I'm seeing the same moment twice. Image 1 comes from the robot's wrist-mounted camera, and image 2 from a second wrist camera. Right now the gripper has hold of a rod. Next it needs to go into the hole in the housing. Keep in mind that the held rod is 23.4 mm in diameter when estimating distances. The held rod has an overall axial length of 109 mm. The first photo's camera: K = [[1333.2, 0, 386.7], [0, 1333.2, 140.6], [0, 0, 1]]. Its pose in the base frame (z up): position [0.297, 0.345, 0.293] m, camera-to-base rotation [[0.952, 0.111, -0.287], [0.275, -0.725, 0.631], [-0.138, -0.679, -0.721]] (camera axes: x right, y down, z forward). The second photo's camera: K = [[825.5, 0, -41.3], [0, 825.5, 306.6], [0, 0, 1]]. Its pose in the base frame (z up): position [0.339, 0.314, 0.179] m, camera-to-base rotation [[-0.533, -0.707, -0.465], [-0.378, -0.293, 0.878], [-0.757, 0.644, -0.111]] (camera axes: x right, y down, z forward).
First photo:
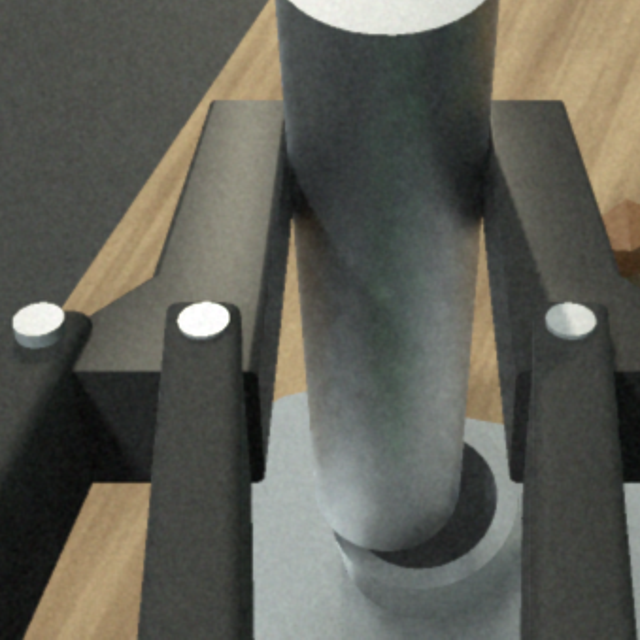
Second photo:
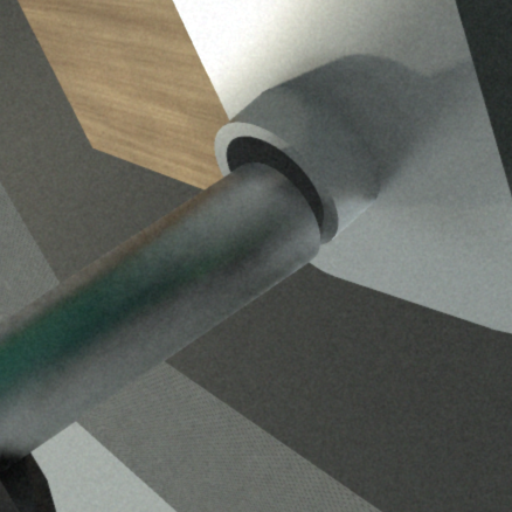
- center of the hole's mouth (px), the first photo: [422, 497]
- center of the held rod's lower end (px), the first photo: [387, 482]
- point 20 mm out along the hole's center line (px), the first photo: [406, 433]
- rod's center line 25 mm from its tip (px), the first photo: [387, 399]
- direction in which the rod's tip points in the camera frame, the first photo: [0.00, 0.68, 0.74]
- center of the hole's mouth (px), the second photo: [273, 185]
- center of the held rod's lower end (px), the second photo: [275, 213]
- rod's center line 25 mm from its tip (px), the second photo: [176, 279]
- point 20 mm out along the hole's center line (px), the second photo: [199, 250]
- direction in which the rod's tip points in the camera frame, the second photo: [0.83, -0.53, 0.15]
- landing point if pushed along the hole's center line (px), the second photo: [281, 207]
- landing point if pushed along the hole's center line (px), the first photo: [388, 488]
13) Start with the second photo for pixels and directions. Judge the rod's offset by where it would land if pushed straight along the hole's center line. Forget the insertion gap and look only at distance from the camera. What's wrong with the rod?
Too far from the camera.
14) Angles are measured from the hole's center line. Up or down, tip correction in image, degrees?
Up 7°
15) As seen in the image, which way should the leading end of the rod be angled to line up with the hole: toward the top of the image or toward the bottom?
top
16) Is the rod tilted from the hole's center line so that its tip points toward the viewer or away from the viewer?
away
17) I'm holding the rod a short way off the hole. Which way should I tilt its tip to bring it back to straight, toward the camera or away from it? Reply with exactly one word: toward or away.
toward
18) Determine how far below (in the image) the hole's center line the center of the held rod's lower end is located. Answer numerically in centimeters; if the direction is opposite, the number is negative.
0.4
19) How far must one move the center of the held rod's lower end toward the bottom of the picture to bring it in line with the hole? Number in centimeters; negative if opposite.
-0.4
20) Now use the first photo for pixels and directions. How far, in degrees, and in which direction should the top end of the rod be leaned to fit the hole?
8° to the left
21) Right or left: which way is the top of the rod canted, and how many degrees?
Right, 8 degrees
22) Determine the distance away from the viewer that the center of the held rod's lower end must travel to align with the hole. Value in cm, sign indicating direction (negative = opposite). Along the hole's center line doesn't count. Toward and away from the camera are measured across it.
-0.3
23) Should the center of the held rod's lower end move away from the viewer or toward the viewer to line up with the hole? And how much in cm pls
0.3 cm toward
